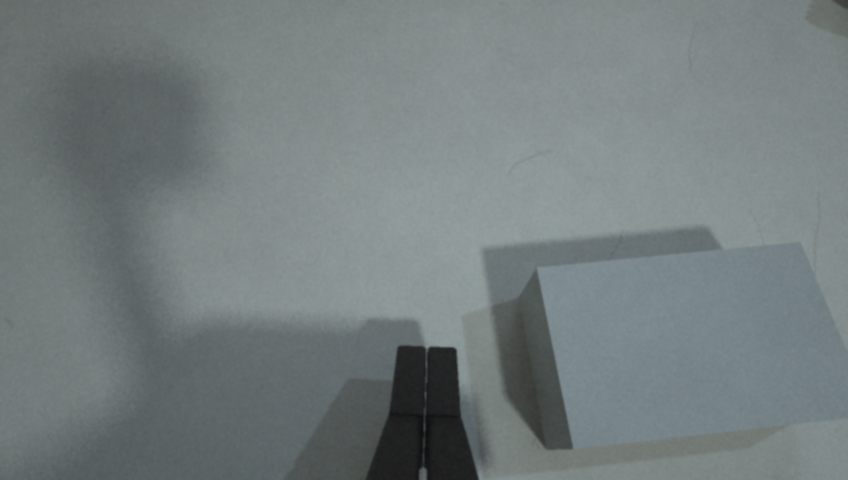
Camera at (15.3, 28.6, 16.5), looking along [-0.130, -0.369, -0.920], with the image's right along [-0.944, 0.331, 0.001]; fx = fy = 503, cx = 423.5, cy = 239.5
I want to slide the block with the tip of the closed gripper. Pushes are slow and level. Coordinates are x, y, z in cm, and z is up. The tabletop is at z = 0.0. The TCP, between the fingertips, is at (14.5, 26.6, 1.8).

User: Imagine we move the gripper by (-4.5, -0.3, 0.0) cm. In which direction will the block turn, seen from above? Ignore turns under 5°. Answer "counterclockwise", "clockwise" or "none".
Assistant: clockwise

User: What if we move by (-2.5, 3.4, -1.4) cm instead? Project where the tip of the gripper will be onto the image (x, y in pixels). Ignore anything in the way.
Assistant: (545, 462)

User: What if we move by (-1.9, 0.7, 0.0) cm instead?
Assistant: (495, 372)

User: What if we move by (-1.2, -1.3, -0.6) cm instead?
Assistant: (448, 322)
